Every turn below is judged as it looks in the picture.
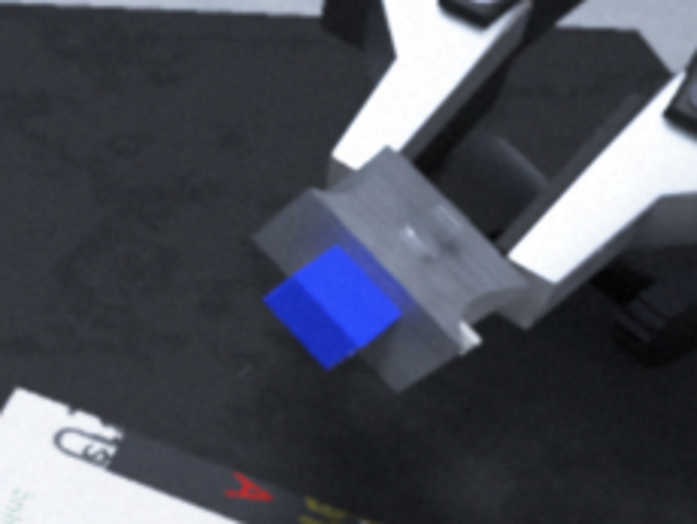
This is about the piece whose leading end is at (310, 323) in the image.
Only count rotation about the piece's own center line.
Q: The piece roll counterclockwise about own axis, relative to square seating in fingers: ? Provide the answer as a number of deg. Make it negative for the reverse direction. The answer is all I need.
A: -16.4

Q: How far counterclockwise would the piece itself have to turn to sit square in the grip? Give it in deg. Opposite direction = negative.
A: 16.4
